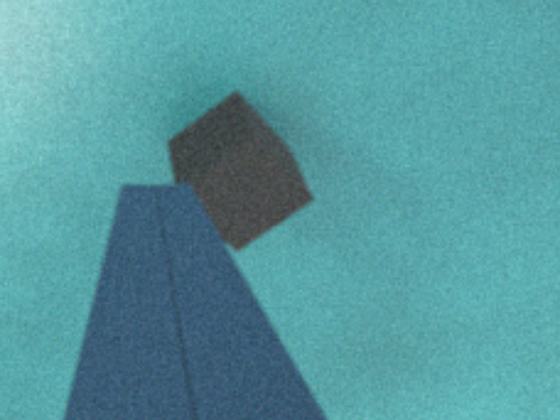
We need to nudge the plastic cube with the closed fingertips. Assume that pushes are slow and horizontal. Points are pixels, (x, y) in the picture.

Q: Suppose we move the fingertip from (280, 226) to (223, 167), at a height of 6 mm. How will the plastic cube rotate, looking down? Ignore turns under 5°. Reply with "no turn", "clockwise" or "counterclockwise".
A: clockwise
